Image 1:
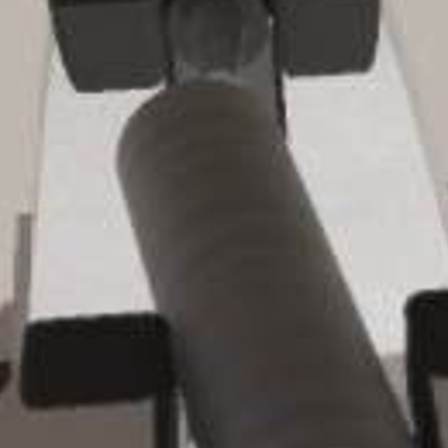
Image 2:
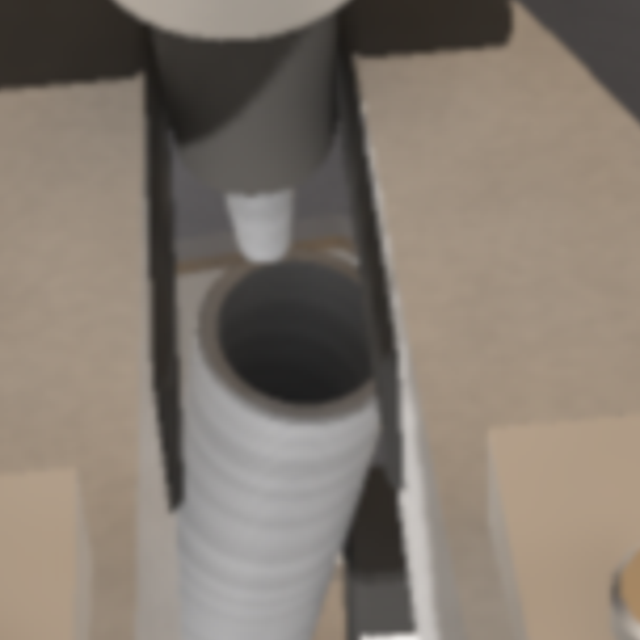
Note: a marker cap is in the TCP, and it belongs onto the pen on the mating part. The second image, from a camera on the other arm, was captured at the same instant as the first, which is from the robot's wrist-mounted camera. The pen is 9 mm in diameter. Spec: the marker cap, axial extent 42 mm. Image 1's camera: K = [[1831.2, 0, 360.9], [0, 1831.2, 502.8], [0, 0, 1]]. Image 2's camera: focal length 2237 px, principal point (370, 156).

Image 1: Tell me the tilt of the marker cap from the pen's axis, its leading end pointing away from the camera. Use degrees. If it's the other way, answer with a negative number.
-0.4
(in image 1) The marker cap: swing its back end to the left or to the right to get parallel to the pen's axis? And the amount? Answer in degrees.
9.5° left
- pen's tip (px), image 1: (220, 86)
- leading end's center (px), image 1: (199, 154)
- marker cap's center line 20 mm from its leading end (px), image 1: (255, 311)
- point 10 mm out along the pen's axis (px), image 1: (222, 152)
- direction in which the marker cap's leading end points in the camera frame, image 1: [-0.24, -0.63, 0.74]
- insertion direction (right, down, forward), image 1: [-0.08, -0.63, 0.77]
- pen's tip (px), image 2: (264, 240)
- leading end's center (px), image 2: (301, 331)
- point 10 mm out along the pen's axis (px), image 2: (272, 333)
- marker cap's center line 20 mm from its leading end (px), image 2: (261, 494)
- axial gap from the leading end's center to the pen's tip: 9.7 mm
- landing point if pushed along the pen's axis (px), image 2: (295, 241)
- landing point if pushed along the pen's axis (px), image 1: (198, 91)
